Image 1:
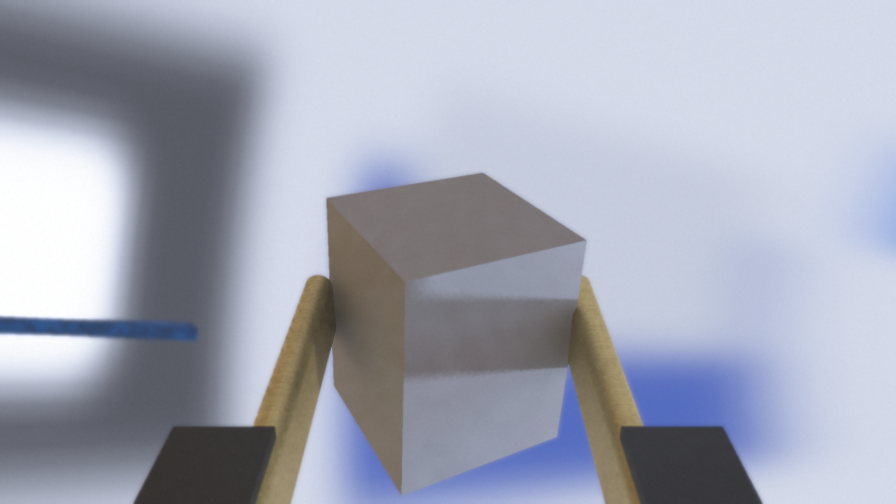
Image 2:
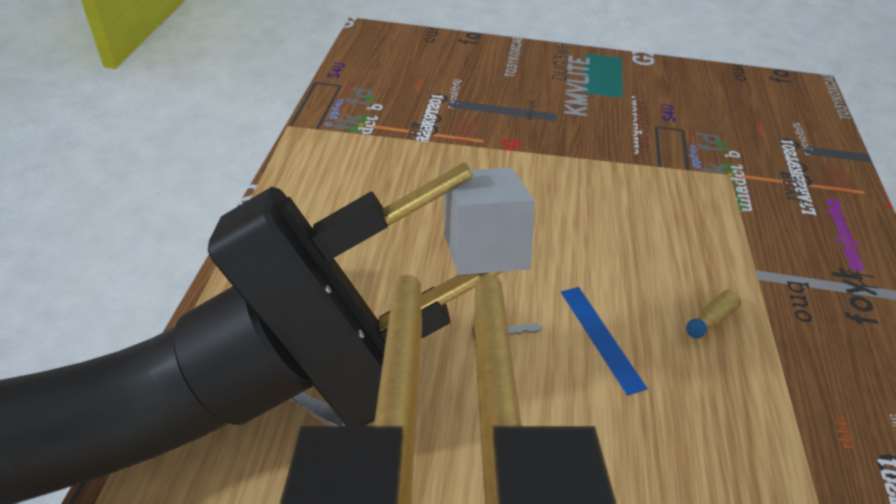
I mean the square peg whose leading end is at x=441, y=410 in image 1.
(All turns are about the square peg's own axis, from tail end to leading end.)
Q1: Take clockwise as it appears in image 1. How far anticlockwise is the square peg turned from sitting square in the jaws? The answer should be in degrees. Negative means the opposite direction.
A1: 29
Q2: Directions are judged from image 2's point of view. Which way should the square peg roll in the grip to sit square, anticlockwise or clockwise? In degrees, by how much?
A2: Anticlockwise, 29°
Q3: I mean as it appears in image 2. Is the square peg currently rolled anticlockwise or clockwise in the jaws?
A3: Clockwise
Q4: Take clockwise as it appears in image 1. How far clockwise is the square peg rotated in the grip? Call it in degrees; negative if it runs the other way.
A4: -29
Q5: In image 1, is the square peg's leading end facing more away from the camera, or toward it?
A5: Away
